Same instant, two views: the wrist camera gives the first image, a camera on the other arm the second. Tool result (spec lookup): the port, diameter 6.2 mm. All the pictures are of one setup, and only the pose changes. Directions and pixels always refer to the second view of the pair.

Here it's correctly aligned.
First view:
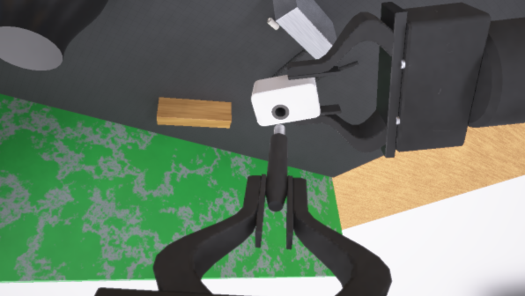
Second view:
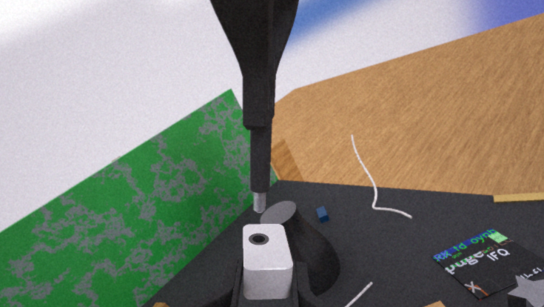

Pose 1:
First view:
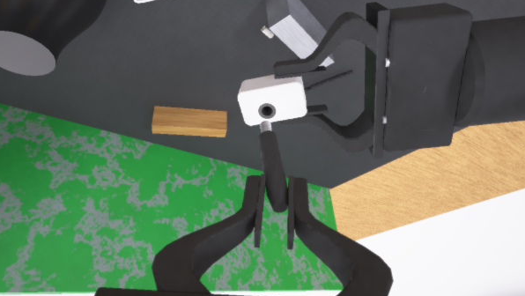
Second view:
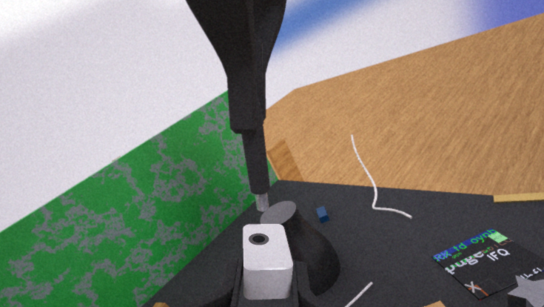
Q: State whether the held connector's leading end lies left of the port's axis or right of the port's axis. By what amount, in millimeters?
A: right, 1.7 mm
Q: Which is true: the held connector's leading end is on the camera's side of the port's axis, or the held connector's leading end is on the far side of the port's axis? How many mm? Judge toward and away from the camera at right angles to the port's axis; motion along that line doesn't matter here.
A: camera's side, 0.3 mm
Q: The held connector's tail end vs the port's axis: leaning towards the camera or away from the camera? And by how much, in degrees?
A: towards, 9 degrees
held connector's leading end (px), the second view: (263, 209)
